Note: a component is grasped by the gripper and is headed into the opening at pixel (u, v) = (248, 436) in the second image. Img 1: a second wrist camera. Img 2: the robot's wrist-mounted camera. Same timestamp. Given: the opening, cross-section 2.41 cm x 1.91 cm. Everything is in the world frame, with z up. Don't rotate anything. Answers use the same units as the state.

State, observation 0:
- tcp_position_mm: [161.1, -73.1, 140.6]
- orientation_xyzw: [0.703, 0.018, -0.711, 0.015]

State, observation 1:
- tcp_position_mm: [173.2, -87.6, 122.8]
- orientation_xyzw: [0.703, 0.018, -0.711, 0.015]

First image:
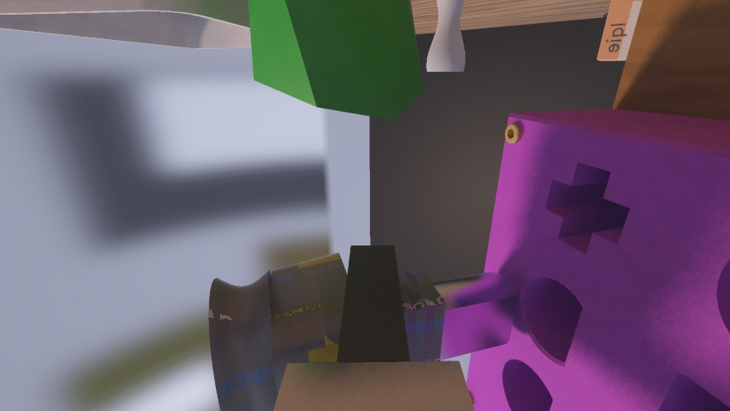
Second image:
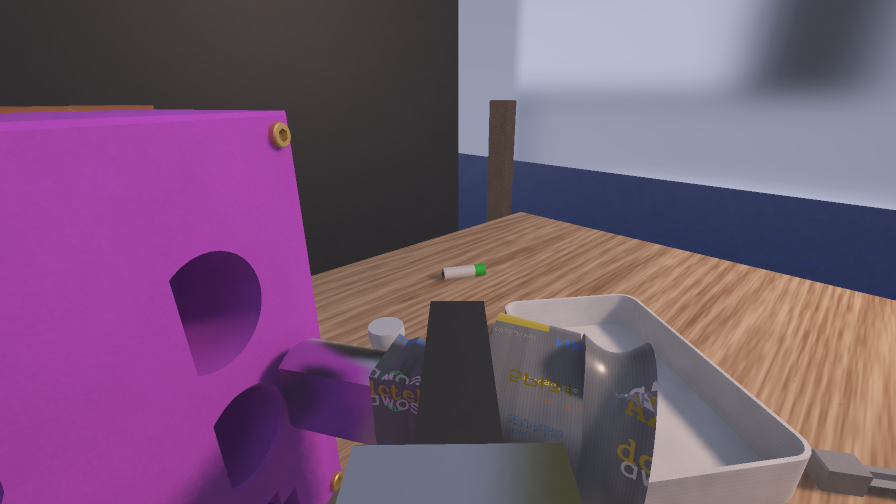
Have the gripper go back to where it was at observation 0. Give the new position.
[161.1, -73.1, 140.6]

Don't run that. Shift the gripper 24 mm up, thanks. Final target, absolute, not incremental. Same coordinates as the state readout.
[173.2, -87.6, 146.8]
